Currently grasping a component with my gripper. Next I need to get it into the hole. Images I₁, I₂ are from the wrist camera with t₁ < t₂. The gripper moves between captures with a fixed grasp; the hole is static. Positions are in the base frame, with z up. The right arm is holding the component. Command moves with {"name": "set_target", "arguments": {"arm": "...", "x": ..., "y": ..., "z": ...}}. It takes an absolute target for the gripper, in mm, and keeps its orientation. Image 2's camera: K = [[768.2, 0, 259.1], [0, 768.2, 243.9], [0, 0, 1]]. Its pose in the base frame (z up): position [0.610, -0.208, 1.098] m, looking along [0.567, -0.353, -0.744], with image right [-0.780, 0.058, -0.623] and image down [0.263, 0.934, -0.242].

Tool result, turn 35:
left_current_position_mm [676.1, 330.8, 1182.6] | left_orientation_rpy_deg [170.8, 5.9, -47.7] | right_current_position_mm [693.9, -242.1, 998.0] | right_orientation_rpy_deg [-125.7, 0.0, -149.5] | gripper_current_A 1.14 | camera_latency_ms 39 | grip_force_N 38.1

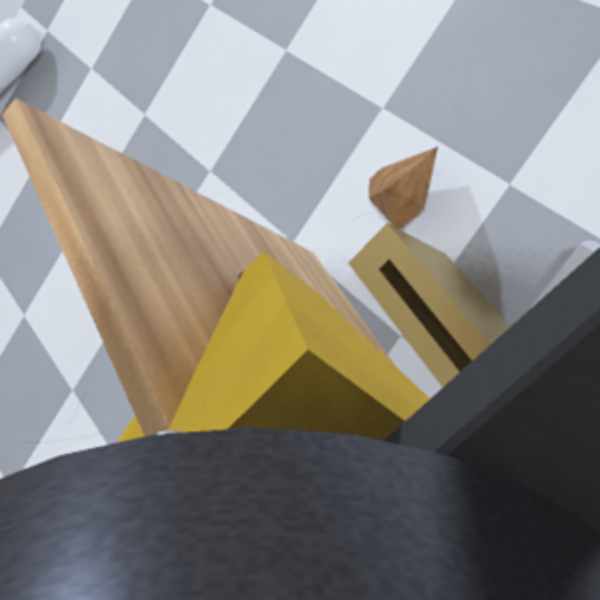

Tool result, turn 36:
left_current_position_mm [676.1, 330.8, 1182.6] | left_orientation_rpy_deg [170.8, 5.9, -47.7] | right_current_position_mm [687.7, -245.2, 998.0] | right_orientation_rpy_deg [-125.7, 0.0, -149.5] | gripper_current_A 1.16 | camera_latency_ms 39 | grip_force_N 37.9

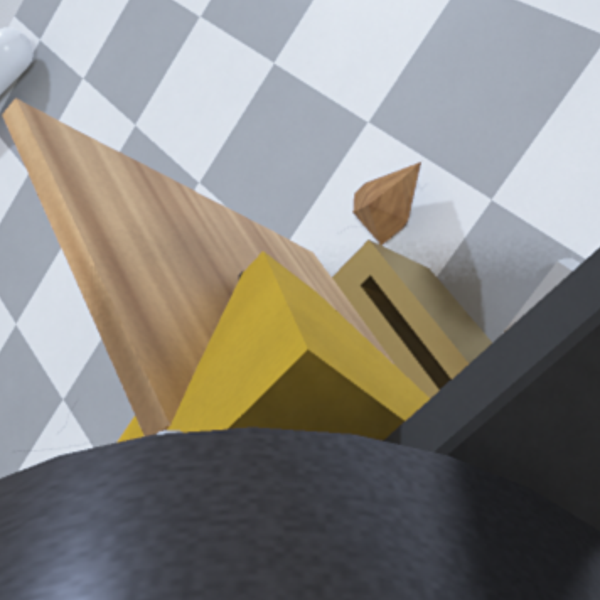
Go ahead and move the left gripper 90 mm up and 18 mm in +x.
{"name": "set_target", "arguments": {"arm": "left", "x": 694.1, "y": 330.8, "z": 1272.6}}

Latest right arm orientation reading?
[-125.7, 0.0, -149.5]

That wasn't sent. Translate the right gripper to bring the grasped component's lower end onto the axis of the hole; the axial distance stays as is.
{"name": "set_target", "arguments": {"arm": "right", "x": 693.1, "y": -248.6, "z": 998.0}}
